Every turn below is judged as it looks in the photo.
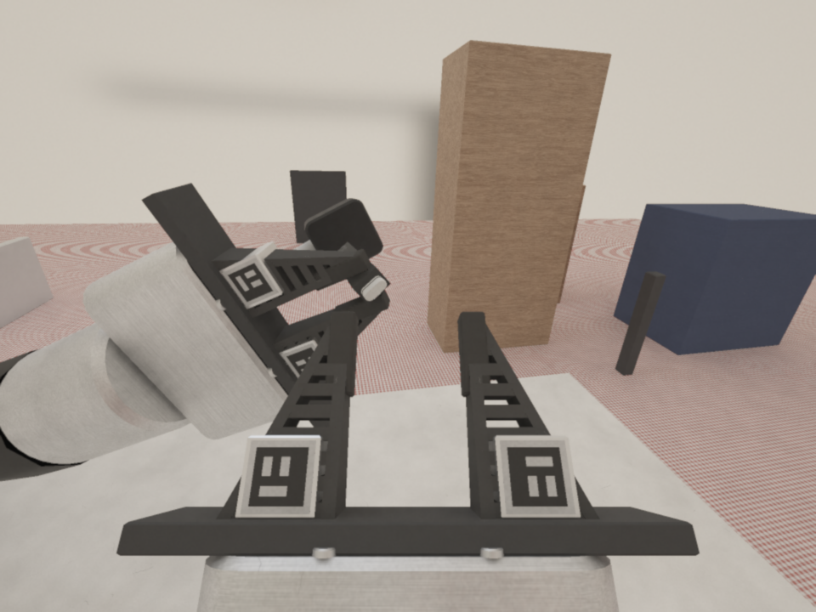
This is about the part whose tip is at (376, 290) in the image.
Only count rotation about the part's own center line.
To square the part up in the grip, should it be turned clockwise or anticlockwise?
Clockwise
